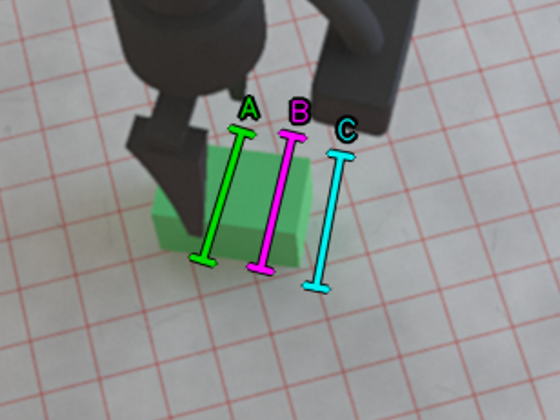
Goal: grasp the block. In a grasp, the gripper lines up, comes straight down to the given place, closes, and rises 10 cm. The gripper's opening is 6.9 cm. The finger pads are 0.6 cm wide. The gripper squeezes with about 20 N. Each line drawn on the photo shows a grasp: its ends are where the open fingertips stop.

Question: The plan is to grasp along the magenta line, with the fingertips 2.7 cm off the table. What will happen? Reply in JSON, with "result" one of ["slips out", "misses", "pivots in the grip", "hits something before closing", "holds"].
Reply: {"result": "holds"}
